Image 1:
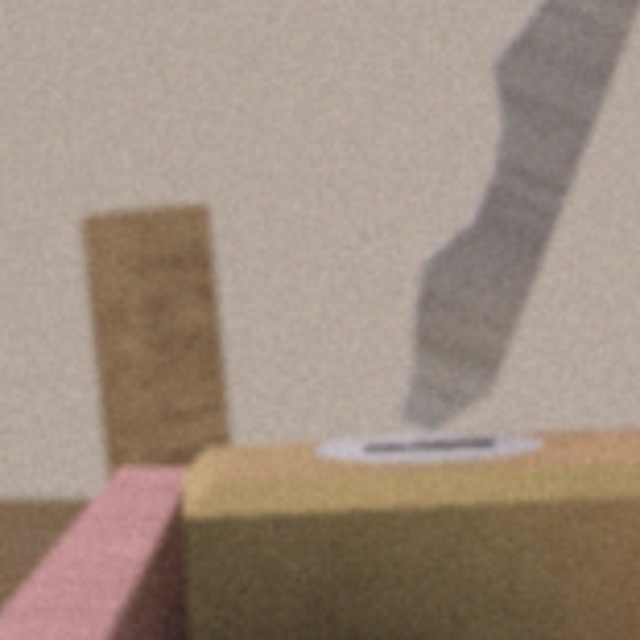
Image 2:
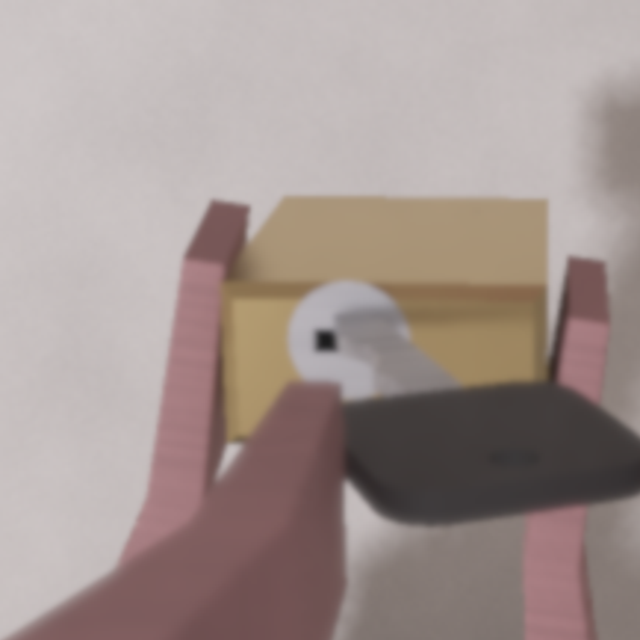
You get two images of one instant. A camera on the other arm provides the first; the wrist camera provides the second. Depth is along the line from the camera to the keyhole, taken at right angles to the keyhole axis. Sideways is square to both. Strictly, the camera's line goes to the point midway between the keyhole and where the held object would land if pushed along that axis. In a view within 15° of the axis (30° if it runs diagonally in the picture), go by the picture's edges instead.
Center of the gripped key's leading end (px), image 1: (415, 423)
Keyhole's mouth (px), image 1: (429, 447)
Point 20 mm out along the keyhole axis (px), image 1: (416, 68)
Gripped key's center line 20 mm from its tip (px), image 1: (548, 76)
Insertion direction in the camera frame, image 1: [0.03, 0.99, 0.15]
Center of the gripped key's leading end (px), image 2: (342, 321)
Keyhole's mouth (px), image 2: (349, 340)
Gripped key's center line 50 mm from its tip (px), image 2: (532, 491)
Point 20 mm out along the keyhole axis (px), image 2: (325, 400)
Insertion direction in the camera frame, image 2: [-0.03, -0.31, 0.95]
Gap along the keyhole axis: 1.0 mm
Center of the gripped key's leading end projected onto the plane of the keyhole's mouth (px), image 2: (343, 318)
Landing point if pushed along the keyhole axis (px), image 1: (416, 442)
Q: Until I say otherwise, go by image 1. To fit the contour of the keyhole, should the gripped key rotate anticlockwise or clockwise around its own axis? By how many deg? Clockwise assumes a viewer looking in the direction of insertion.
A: 0°
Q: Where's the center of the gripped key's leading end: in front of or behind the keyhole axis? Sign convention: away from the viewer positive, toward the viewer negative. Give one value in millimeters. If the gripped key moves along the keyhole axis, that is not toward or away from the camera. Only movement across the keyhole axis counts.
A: 2.2
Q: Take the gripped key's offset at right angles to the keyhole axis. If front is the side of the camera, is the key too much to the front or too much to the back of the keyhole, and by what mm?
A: Too much to the back, 2.2 mm.
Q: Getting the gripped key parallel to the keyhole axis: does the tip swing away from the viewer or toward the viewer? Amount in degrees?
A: Away, 1°
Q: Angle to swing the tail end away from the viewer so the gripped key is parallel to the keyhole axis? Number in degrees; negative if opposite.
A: -1
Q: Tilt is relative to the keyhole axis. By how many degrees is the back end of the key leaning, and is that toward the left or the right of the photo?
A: 23°, toward the right.
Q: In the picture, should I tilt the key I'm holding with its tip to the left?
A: No
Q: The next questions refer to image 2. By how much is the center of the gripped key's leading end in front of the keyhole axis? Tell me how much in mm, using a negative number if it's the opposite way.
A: 1.9
